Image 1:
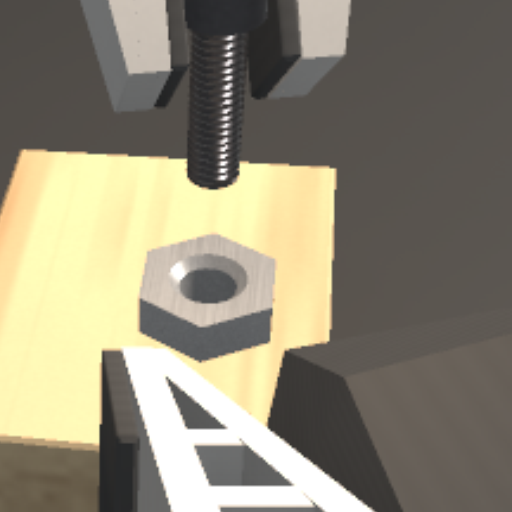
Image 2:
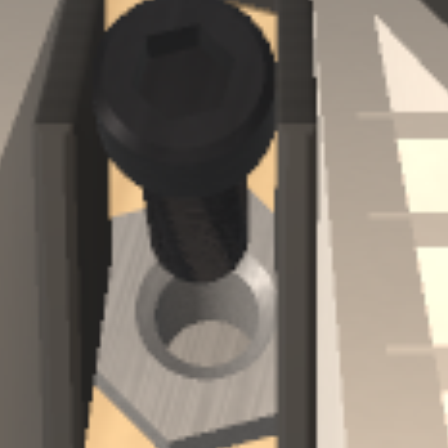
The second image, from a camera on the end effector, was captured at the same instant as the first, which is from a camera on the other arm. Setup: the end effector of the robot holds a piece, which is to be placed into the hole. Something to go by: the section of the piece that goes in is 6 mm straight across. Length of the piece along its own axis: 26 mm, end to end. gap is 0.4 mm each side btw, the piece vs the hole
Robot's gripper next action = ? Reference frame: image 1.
It's lined up and straight, so slide it straight in.
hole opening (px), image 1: [208, 278]
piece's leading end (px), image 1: [212, 175]
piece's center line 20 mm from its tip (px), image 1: [220, 13]
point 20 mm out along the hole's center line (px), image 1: [214, 136]
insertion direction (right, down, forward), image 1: [0.06, 0.74, 0.67]
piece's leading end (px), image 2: [200, 237]
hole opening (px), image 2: [206, 309]
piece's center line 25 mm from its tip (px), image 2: [183, 76]
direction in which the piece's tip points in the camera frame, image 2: [0.01, 0.43, 0.90]
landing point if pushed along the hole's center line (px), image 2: [206, 310]
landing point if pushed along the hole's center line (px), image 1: [208, 277]
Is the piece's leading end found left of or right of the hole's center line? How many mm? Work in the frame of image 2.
0.0 mm
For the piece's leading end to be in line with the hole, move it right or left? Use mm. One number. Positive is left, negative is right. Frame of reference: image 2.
0.0
